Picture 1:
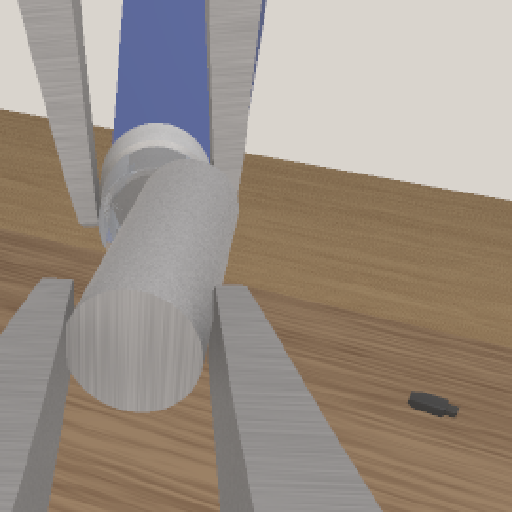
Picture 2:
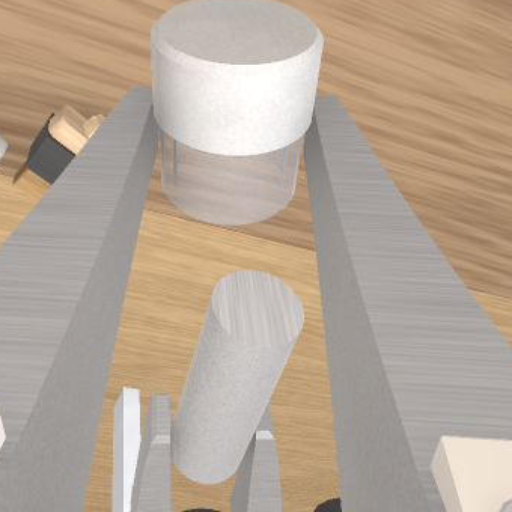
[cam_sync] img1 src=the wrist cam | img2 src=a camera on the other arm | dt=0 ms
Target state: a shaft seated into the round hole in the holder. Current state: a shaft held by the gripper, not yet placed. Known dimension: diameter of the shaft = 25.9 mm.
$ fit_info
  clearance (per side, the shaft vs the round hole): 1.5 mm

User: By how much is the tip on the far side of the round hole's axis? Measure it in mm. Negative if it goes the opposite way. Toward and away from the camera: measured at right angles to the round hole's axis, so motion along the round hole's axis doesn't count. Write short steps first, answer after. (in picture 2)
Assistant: Picture 2: tip at (258, 306), round hole at (228, 179)
Picture 1: tip at (188, 208), round hole at (155, 224)
Let g be the gap along the axis, d the offset away from picture 2's camera, and s the offset to the right in picture 2
s ≈ 10.9 mm
In picture 2 it looks 33.9 mm out along the axis: 0.77 g - 0.64 d + 0.03 s = 33.9
In picture 1 it looks -4.3 mm out along the axis: 0.38 g + 0.92 d - 0.13 s = -4.3
Solving: g = 30.5 mm, d = -15.7 mm
Answer: -15.7

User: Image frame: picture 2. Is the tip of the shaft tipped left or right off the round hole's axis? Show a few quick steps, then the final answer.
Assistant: Tip at (258, 306)
50 mm back along its center line: (220, 406)
If it were straight, that would be at (246, 407)
The difference has a component of 26.2 px left
At about 3.13 px/mm, that's 26.2 / 3.13 = 8.4 mm
Its tail end leans asin(8.4 / 50) = 10° that way, so its tip points right
Answer: Right

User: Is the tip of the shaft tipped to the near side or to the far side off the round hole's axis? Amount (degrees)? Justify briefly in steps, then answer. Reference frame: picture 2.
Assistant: Tip at (258, 306)
50 mm back along its center line: (220, 406)
If it were straight, that would be at (246, 407)
The difference has a component of 3.8 px to the near side
At about 2.93 px/mm, that's 3.8 / 2.93 = 1.3 mm
Its tail end leans asin(1.3 / 50) = 1° that way, so its tip points to the far side
Answer: Far side, 1°

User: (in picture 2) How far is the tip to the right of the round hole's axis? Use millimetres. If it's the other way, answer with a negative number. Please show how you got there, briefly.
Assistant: Tip at (258, 306), round hole at (228, 179)
Gap along the axis ≈ 30.6 mm
Pushed straight in, it lands at (267, 224)
Its miss has a component of 43.2 px right
Scale that way ≈ 3.95 px/mm
Offset = 43.2 / 3.95 = 10.9 mm
Answer: 10.9
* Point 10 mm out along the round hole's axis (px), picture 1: (155, 237)
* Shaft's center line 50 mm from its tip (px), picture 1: (155, 294)
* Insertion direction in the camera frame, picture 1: [0.03, -0.55, 0.84]
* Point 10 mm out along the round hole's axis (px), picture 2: (226, 207)
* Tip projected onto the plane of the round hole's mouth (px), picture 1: (185, 169)

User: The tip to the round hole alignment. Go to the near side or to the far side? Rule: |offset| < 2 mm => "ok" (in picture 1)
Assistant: Far side

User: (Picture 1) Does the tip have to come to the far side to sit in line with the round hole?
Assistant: Yes
